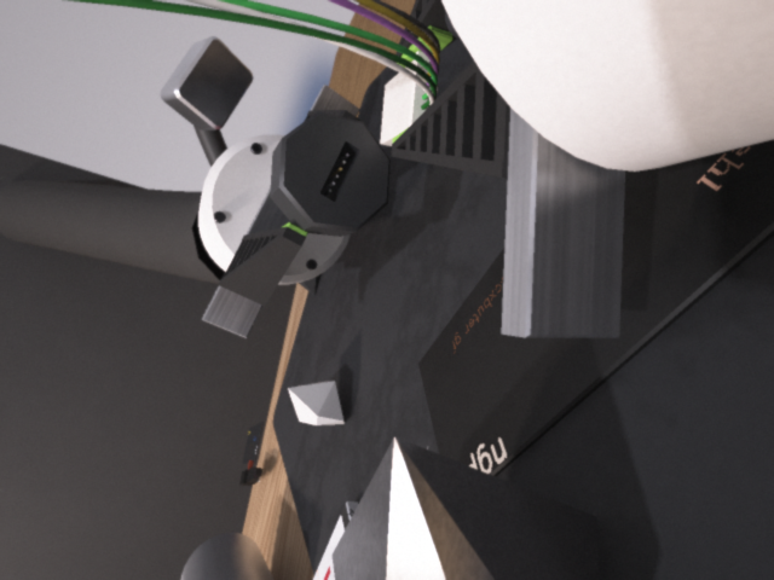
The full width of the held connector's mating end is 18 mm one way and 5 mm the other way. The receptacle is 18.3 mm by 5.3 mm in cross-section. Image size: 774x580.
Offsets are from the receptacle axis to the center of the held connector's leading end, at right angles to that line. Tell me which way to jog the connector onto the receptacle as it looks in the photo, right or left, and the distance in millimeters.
Left, 15.6 millimeters
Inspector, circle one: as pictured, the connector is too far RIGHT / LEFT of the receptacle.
Right
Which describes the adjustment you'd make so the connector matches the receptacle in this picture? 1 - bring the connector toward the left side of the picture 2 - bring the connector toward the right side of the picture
1
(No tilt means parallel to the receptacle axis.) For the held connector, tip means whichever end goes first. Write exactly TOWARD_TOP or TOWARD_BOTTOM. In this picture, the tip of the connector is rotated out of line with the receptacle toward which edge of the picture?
TOWARD_TOP
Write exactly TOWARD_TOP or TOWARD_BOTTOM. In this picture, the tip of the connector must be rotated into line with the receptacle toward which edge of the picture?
TOWARD_BOTTOM
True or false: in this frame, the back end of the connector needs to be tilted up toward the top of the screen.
True
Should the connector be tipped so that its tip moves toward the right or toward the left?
Its tip should move toward the left.
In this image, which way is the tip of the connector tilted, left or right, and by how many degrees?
Right, 2.9 degrees
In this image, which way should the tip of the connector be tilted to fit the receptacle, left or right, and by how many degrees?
Left, 2.9 degrees
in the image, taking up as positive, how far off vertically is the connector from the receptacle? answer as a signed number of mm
+18.6 mm
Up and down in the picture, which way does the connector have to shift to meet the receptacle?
Down
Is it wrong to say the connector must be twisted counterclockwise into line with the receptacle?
Yes
